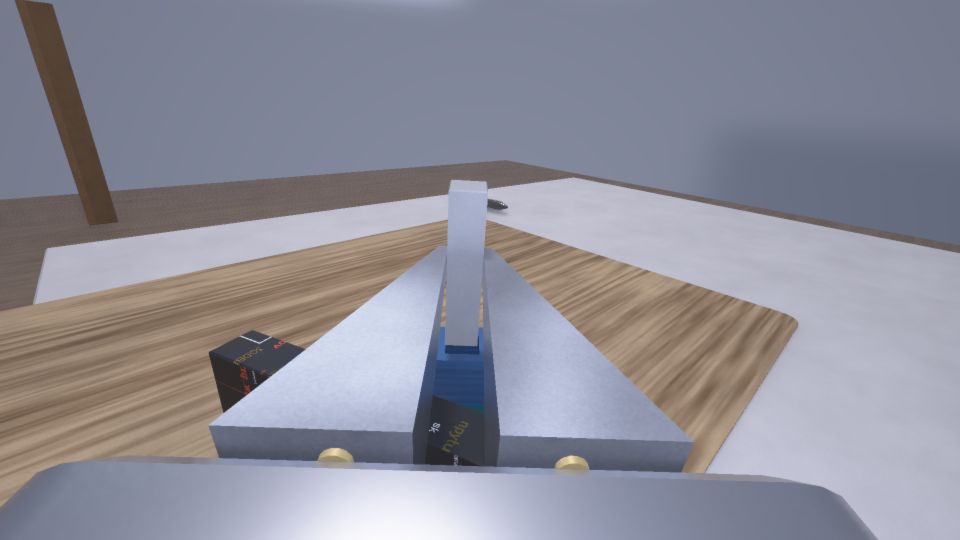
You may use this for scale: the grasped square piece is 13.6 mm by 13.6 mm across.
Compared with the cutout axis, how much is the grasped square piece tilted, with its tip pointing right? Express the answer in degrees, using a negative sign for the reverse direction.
-1
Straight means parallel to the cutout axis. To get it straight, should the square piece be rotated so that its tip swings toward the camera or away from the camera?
Toward the camera
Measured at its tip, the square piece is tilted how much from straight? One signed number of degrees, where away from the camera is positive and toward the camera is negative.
+5°
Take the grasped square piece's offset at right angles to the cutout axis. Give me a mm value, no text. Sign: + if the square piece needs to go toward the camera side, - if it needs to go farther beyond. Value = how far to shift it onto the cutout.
-9
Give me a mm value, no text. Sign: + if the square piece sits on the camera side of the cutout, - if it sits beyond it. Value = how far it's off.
9
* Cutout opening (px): (462, 344)
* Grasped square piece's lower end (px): (461, 336)
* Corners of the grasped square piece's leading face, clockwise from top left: (447, 327), (475, 329), (475, 346), (446, 345)
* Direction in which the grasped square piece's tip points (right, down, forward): [-0.06, 0.89, 0.46]
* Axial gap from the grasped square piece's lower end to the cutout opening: 10 mm
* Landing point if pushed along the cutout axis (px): (460, 355)
